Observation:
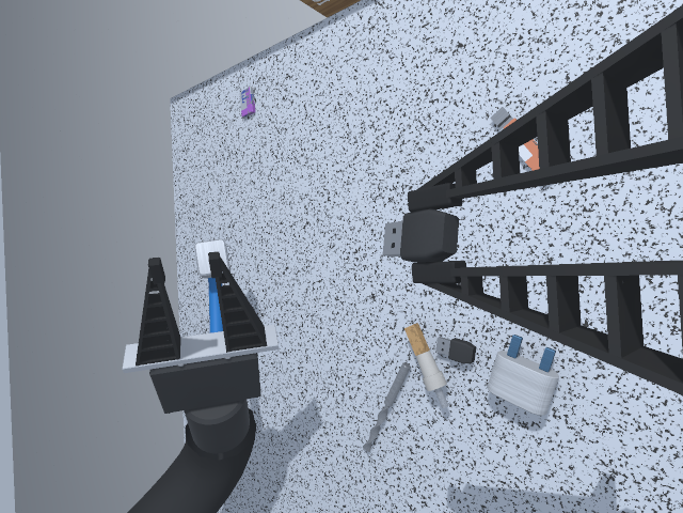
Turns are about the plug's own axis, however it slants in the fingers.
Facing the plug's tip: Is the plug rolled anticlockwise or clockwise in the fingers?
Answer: Anticlockwise
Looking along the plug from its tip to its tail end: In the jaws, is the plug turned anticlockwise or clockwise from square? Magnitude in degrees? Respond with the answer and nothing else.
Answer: Anticlockwise, 10°
